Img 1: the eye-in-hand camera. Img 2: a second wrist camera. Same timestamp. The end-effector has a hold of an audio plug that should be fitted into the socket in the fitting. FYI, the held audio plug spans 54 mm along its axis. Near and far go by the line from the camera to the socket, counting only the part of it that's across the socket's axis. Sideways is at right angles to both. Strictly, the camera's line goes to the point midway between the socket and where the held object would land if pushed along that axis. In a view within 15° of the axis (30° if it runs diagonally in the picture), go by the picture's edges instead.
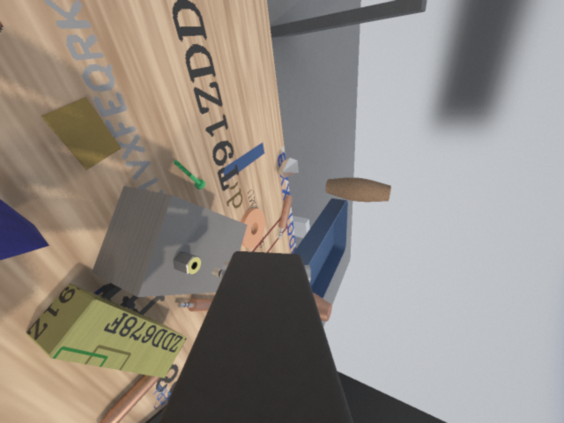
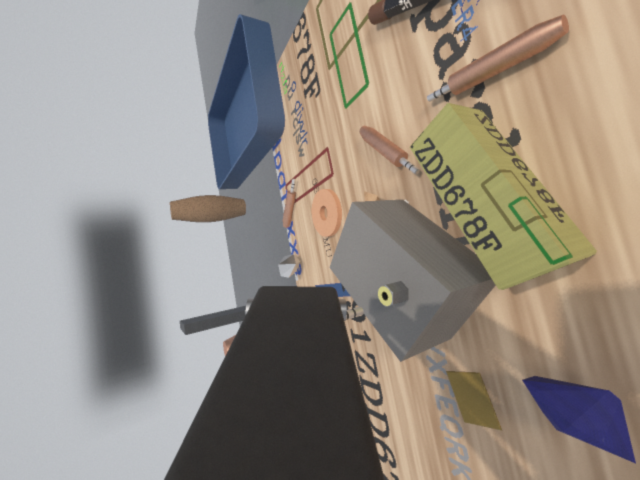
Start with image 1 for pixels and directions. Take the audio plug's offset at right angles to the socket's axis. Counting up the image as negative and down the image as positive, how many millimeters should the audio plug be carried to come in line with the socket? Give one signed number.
+1 mm
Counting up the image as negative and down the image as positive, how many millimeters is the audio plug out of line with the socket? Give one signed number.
-1 mm
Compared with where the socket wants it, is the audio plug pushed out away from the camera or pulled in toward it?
Pulled in
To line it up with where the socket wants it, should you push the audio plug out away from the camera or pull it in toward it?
Push out
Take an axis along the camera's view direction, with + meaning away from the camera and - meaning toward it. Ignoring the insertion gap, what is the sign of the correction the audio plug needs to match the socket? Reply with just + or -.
+
